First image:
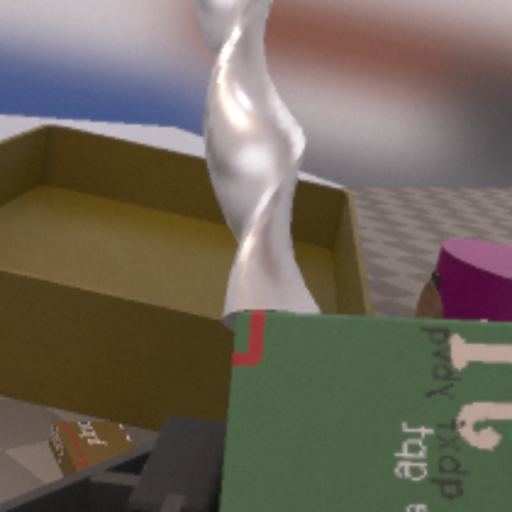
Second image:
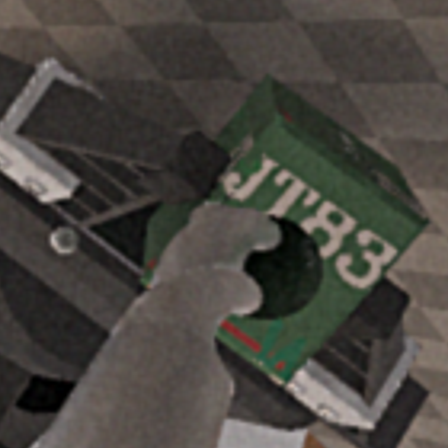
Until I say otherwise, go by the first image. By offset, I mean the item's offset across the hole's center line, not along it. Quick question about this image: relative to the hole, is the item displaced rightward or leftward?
It's displaced leftward.
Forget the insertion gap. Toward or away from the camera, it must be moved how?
Toward the camera
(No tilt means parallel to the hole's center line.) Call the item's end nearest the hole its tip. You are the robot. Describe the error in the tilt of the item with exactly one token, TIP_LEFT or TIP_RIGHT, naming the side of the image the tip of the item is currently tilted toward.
TIP_RIGHT
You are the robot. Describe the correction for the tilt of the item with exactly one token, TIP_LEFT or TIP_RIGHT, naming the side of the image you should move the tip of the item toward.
TIP_LEFT
